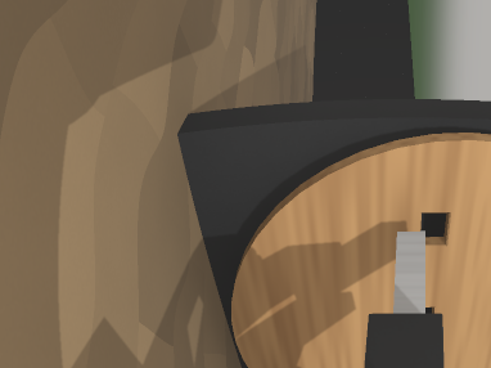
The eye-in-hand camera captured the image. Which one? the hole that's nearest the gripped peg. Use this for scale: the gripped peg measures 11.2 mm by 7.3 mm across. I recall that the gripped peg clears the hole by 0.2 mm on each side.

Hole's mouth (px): (434, 230)
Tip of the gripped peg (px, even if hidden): (411, 244)
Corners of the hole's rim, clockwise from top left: (421, 213), (449, 213), (446, 245), (419, 246)
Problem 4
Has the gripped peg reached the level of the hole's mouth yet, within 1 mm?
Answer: No
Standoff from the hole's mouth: 7 mm
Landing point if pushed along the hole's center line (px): (409, 229)
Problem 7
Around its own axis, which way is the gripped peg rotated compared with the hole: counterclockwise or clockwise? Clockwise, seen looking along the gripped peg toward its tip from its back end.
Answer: Counterclockwise
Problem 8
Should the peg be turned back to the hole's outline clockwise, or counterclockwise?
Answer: clockwise
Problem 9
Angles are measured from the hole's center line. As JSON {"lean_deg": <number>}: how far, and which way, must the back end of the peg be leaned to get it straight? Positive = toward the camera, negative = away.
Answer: {"lean_deg": 4.8}
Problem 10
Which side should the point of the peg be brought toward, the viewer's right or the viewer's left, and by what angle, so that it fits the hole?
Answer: The viewer's left, 7.1°
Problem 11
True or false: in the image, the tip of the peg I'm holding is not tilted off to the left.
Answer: True
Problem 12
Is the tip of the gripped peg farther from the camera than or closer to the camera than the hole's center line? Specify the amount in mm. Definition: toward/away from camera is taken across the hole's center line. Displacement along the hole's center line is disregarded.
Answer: 2 mm closer
